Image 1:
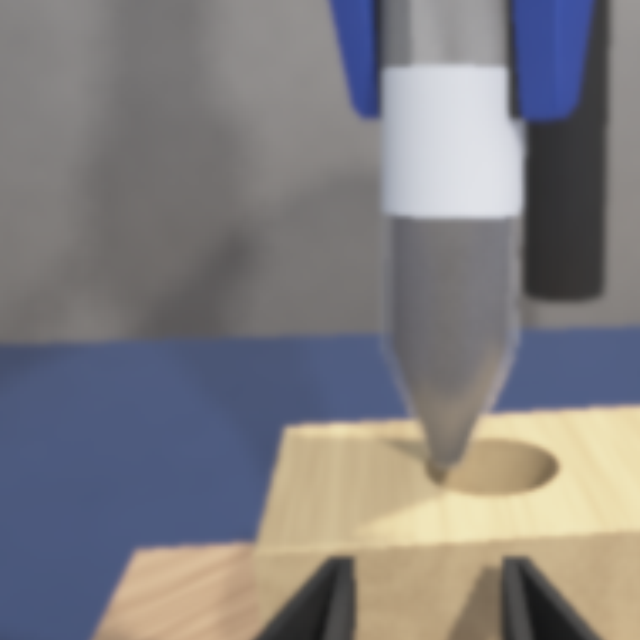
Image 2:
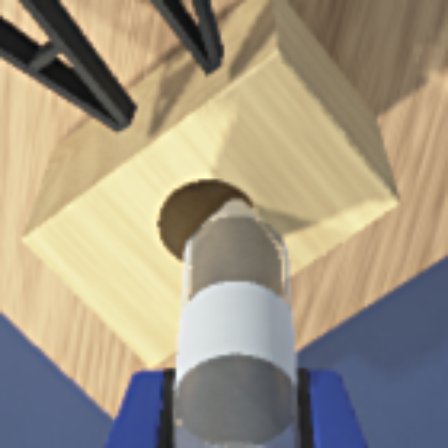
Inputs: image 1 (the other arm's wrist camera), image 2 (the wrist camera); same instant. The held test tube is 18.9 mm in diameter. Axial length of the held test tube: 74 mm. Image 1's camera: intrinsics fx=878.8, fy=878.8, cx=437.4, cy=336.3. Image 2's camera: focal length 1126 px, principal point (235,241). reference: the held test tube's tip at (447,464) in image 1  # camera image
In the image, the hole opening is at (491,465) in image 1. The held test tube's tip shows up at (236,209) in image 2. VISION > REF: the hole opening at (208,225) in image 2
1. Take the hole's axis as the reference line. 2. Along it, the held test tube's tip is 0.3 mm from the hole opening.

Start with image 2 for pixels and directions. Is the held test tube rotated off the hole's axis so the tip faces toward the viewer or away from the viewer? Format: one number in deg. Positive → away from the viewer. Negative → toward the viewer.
-5
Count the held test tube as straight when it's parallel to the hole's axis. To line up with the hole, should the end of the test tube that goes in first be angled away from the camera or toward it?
away
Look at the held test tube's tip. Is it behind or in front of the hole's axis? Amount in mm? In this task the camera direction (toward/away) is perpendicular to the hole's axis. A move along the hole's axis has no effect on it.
4 mm in front
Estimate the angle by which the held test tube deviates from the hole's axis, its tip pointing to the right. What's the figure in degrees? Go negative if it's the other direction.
0
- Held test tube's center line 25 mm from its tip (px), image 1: (450,296)
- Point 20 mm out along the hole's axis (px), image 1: (489,334)
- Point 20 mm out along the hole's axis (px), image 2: (206,277)
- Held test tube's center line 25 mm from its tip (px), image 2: (236,285)
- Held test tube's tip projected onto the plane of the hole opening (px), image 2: (236,208)
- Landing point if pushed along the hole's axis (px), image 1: (447,466)
